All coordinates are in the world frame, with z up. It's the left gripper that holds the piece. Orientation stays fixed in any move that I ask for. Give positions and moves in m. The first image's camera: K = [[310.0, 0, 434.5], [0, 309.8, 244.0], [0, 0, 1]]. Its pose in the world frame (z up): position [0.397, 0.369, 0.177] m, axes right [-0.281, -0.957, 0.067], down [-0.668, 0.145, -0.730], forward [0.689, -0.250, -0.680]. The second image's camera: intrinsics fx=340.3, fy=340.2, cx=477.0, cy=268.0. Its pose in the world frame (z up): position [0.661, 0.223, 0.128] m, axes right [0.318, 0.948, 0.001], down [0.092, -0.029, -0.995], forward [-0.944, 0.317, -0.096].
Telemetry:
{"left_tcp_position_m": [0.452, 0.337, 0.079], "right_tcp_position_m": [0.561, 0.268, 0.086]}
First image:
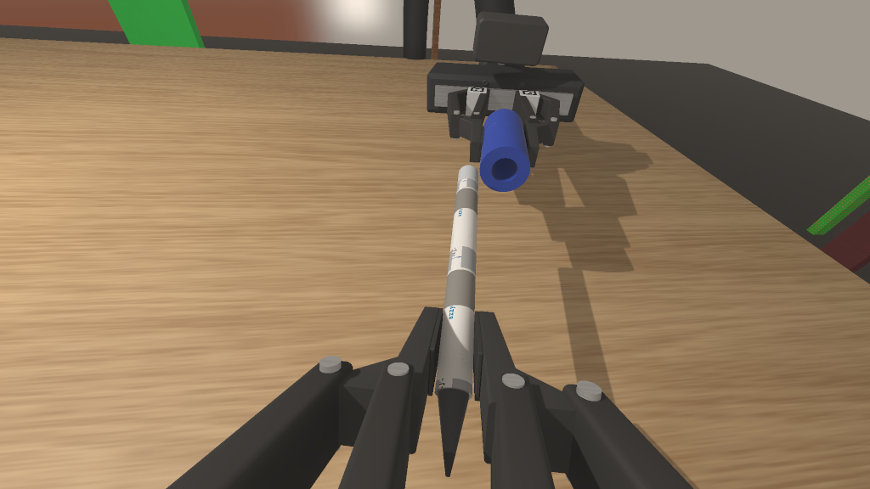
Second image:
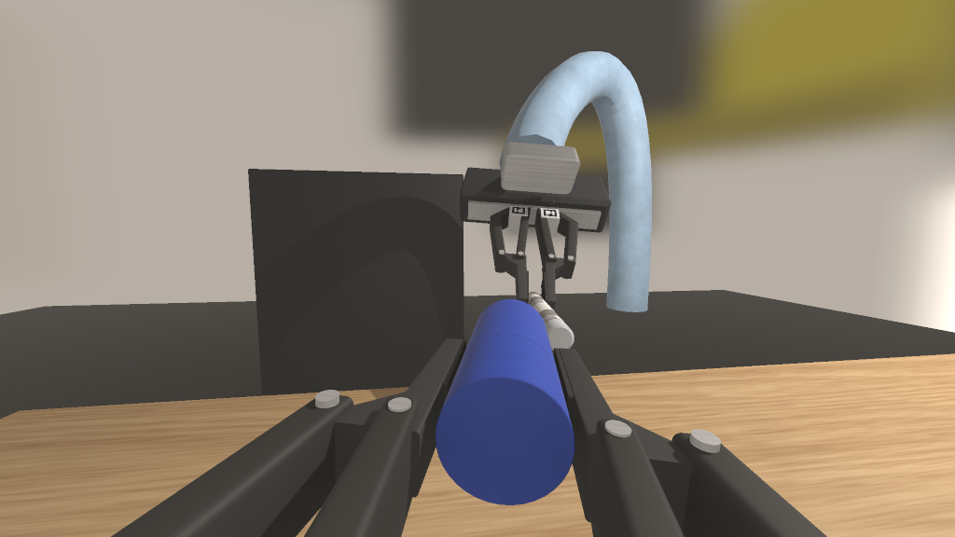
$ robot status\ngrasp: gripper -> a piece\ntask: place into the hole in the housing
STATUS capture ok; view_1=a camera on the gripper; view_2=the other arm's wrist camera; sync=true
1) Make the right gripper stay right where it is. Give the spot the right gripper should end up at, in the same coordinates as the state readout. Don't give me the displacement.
[0.561, 0.268, 0.086]
